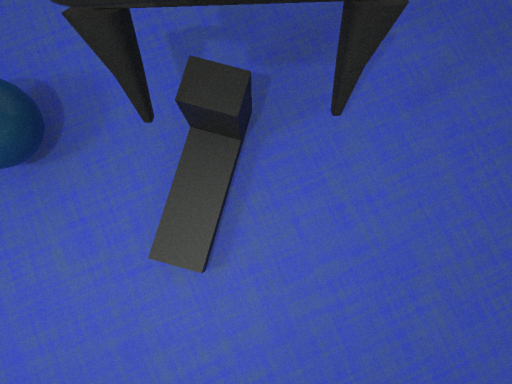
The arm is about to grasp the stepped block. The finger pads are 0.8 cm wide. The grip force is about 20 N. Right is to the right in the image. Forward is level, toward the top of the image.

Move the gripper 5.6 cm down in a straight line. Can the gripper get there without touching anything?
No.
